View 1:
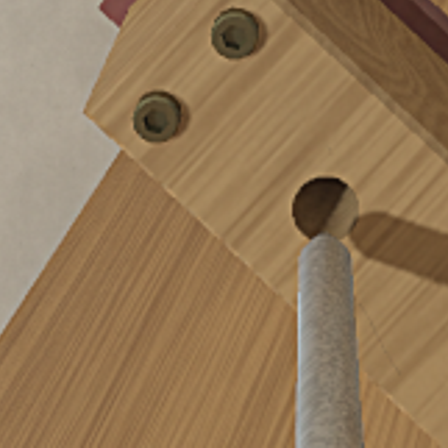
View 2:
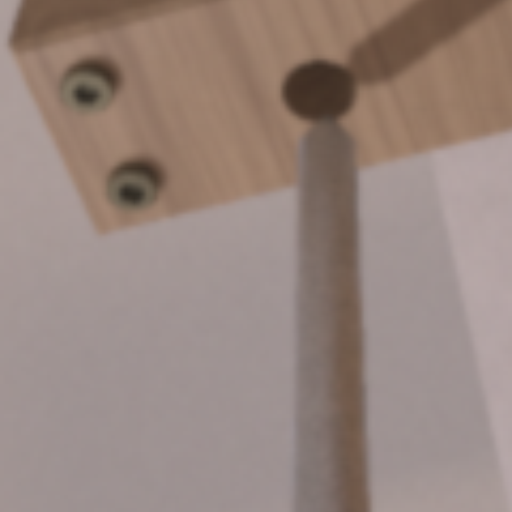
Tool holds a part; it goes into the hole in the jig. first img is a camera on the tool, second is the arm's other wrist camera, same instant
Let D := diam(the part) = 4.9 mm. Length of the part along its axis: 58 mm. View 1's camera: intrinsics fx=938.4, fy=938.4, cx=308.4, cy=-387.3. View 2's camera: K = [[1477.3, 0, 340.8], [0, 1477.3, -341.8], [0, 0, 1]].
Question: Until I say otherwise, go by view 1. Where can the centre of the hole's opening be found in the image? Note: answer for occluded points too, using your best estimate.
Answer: (325, 209)
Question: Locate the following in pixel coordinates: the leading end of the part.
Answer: (324, 241)
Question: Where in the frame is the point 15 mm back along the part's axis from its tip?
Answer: (328, 367)
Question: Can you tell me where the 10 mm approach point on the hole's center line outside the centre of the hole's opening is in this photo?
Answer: (327, 281)
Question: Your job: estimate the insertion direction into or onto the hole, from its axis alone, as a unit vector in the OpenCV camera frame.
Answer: [0.00, 0.00, 1.00]
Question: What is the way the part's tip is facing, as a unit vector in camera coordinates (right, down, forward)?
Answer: [0.00, 0.00, 1.00]
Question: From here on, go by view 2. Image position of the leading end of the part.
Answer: (326, 124)
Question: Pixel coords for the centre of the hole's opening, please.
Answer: (319, 91)
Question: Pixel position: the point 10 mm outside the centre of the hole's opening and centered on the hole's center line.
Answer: (320, 172)
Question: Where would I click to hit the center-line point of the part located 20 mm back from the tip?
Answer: (329, 309)
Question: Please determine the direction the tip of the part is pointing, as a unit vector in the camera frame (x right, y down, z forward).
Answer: [-0.02, -0.38, 0.93]
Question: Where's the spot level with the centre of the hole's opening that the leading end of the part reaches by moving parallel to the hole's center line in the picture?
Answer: (326, 96)
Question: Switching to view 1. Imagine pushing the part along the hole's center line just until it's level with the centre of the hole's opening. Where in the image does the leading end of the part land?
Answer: (324, 217)
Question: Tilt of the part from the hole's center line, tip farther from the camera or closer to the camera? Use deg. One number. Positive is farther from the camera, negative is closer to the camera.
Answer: 0
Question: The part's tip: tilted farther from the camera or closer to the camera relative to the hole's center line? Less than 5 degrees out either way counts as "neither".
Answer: neither
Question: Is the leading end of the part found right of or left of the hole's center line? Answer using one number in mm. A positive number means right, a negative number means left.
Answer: 0
